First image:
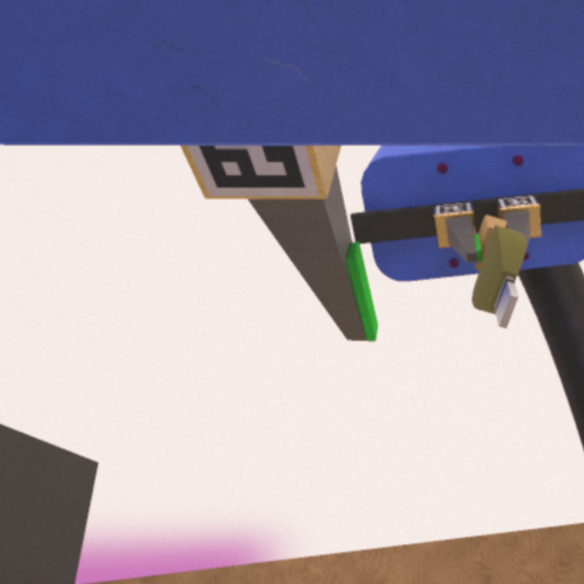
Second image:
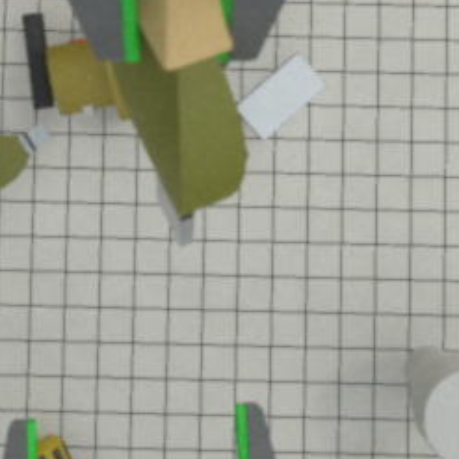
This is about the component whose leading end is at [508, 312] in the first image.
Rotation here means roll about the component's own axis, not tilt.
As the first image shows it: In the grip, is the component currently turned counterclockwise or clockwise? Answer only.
clockwise
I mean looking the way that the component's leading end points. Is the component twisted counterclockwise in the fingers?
yes
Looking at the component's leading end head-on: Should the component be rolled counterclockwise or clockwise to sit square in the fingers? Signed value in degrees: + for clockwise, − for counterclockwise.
-23.7
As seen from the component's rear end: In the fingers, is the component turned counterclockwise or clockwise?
counterclockwise
